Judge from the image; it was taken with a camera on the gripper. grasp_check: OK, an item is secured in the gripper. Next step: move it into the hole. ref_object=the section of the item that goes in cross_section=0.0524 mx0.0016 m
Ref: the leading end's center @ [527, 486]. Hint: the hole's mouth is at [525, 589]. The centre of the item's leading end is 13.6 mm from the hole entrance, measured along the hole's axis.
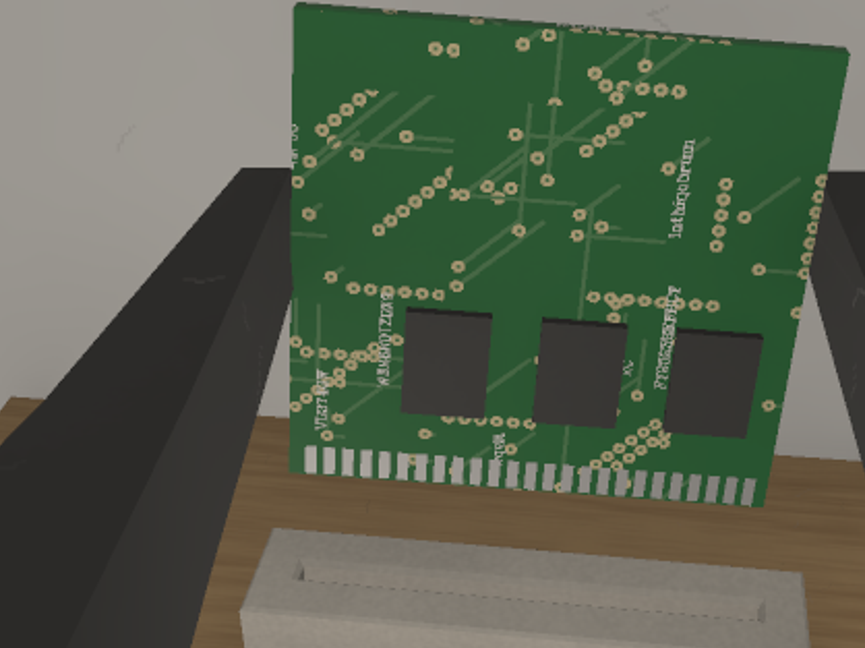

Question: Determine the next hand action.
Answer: Swing the item's rear end 4.9° to the left and 3.3° nearer to the camera, pivoting on its leading end. Turn it 5.6° clockwise, as seen from its rear end. Move the item 1.8 mm nearer to the camera. Then push it straight in.
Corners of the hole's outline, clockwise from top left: [304, 562], [757, 602], [758, 617], [299, 576]
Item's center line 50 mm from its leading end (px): [568, 68]
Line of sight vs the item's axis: 49.9°
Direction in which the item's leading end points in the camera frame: [-0.08, 0.92, 0.38]
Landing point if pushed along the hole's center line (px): [527, 576]
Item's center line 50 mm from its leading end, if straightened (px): [524, 78]
